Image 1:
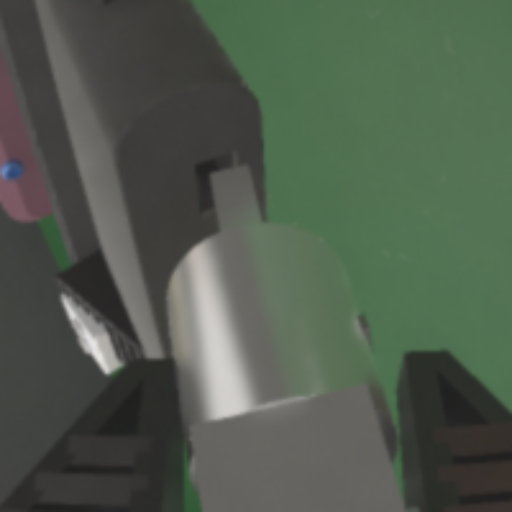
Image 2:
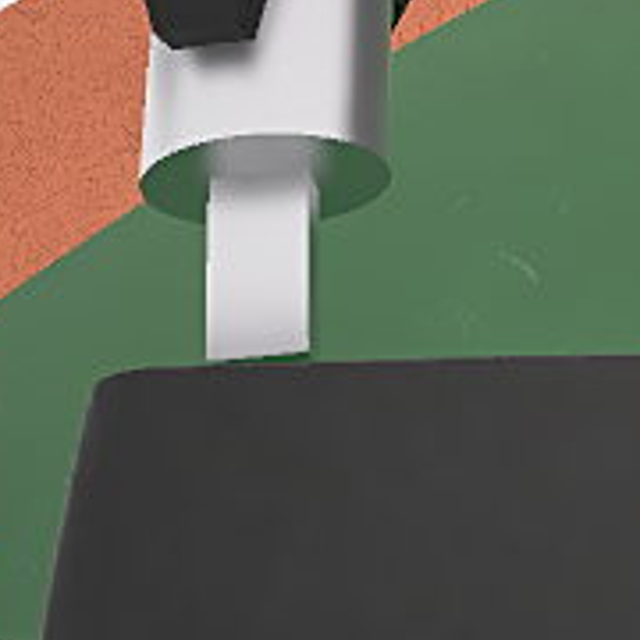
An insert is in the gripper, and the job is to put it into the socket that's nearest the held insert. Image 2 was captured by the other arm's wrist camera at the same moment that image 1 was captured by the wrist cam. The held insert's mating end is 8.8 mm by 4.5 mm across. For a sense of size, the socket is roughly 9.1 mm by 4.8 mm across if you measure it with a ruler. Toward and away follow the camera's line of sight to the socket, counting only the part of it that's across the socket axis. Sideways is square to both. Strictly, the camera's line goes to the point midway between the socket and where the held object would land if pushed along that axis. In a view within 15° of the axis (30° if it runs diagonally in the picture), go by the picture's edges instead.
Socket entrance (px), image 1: (218, 185)
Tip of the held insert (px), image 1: (235, 194)
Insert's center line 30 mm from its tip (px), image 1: (283, 409)
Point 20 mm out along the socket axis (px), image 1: (285, 303)
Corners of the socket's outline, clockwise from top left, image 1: (197, 166), (233, 154), (237, 202), (204, 214)
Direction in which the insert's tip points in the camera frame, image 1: [-0.19, -0.65, 0.74]
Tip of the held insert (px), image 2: (263, 364)
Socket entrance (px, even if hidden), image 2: (310, 437)
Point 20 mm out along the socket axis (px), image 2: (344, 232)
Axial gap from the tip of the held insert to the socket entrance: 7 mm
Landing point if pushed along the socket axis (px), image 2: (250, 437)
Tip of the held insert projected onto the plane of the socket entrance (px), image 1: (214, 157)

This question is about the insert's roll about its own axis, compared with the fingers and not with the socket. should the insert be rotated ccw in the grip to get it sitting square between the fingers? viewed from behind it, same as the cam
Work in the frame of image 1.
no

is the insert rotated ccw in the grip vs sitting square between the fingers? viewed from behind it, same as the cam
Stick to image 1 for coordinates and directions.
yes

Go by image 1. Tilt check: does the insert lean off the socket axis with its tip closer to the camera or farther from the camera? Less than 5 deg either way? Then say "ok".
Farther

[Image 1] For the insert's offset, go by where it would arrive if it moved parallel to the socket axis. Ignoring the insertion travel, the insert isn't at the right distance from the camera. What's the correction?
Move it farther from the camera.

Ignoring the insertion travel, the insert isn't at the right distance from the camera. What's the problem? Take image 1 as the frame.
It's too close to the camera.

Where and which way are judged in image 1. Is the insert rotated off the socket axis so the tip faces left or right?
Right

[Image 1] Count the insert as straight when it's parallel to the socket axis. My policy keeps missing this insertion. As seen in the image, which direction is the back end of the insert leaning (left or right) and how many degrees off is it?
Left, 12 degrees

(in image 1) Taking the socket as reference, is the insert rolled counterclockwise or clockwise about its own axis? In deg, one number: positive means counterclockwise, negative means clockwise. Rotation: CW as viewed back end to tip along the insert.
6

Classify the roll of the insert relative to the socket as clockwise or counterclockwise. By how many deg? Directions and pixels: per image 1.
Counterclockwise, 6 deg

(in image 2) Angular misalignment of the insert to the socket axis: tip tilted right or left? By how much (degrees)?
Right, 11 deg

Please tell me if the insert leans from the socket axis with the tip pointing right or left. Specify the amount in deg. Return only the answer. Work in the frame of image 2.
Right, 11 deg
